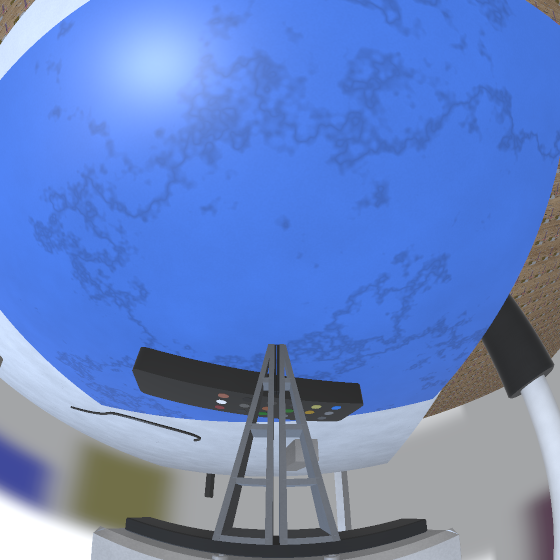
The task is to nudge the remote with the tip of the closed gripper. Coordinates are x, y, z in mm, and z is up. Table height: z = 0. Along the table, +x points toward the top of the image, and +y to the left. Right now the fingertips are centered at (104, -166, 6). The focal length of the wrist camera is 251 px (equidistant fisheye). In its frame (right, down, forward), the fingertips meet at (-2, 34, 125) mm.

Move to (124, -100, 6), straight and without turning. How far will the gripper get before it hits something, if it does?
All the way

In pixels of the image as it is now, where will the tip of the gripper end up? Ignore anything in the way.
(144, 318)
